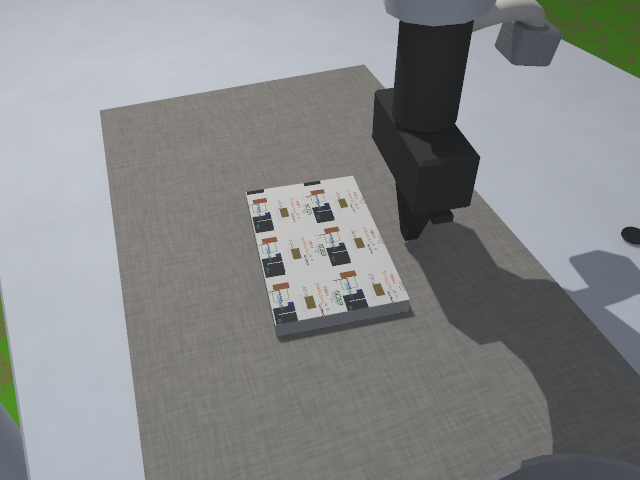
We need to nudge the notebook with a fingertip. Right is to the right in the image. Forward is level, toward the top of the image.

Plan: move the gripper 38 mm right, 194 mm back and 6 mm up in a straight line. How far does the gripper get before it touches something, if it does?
About 189 mm
